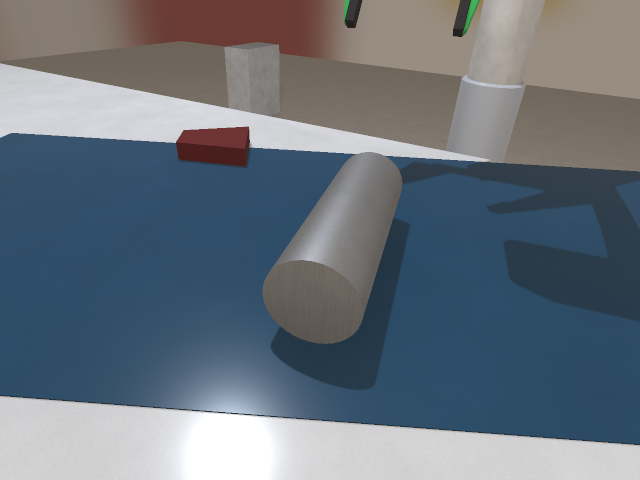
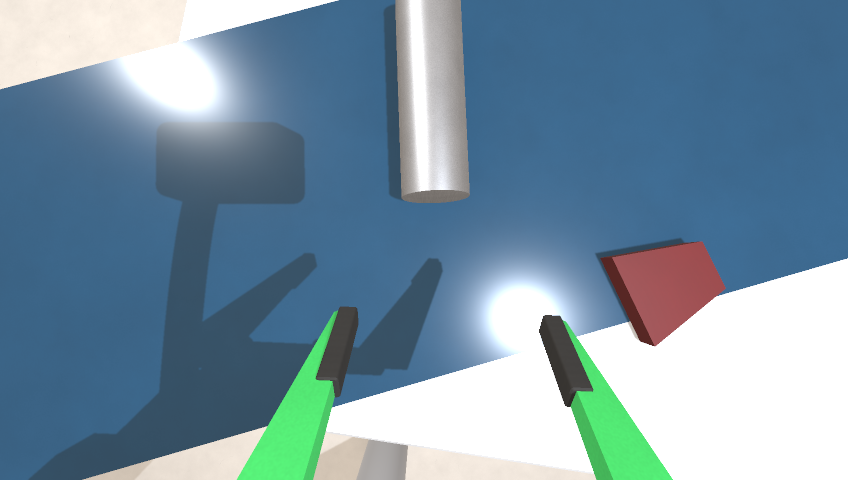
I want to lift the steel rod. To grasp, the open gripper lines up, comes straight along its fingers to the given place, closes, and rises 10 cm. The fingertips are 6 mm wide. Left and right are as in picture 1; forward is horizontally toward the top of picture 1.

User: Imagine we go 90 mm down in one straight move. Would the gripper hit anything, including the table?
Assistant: No.
